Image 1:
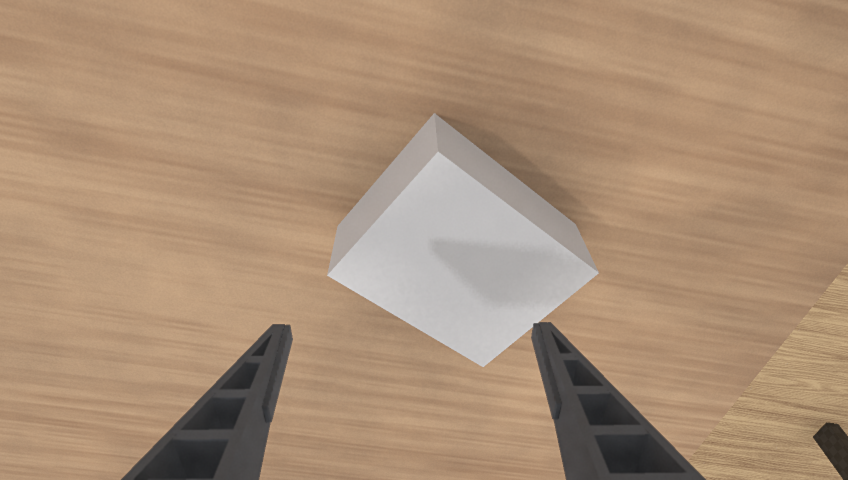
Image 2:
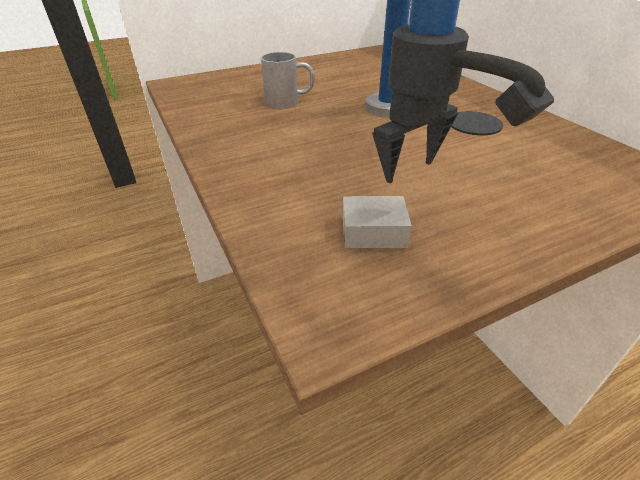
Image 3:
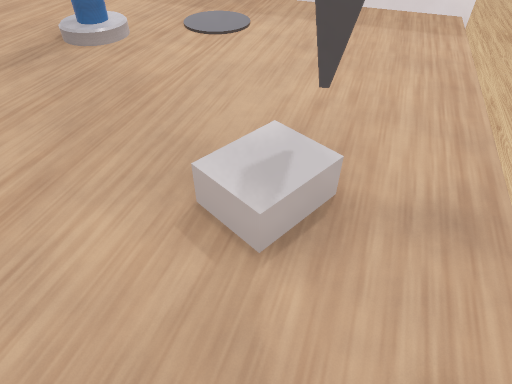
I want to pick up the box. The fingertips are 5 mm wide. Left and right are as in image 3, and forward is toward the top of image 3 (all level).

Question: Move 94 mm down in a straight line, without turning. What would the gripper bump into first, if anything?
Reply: The box
